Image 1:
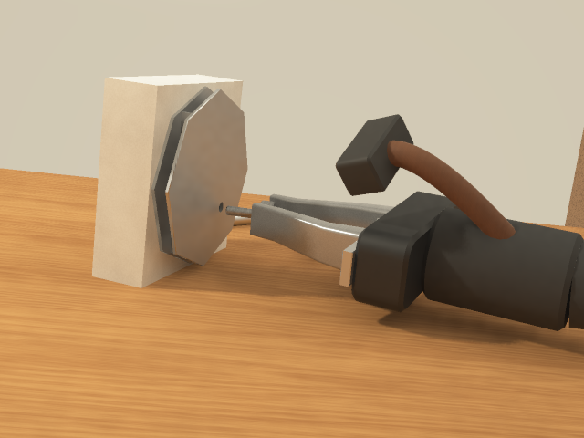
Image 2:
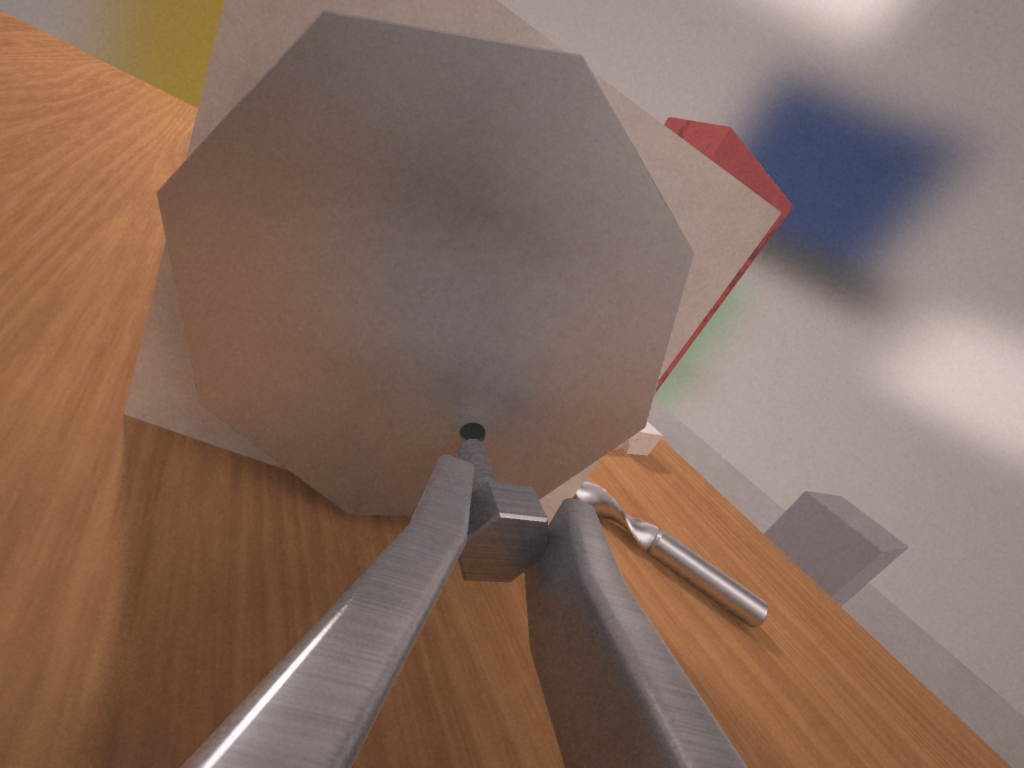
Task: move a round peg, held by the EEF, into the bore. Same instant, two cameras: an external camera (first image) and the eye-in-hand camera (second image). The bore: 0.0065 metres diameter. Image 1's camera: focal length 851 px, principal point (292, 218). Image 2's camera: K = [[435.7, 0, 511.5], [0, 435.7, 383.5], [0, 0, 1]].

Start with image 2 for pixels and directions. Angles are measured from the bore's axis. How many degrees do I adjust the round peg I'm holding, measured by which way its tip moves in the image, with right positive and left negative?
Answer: 11°
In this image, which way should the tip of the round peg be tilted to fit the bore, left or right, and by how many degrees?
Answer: Right, 11 degrees
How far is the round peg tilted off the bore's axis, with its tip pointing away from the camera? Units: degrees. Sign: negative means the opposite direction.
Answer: -5
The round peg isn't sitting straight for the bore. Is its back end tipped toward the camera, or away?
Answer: Away
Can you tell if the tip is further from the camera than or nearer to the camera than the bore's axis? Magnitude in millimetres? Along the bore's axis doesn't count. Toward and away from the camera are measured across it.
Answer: further, 1.2 mm
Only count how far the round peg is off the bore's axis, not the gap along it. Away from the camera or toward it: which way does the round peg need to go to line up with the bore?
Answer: toward
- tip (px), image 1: (226, 210)
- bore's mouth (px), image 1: (221, 207)
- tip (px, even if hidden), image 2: (470, 447)
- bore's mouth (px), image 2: (472, 434)
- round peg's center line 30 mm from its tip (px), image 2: (505, 550)
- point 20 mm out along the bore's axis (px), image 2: (474, 487)
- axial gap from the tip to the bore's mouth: 4.0 mm
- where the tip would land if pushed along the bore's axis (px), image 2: (469, 438)
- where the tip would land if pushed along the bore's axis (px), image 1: (220, 209)
